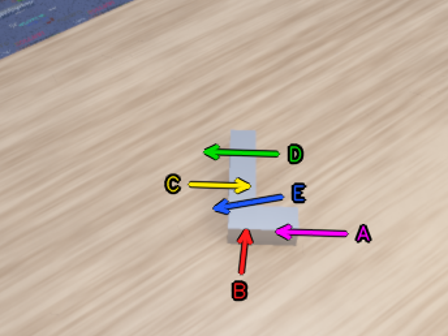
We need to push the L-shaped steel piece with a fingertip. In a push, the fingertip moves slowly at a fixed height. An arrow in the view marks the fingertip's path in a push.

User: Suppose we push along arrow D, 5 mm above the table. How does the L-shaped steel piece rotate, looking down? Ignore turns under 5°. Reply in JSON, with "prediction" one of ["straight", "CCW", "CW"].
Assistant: {"prediction": "CCW"}
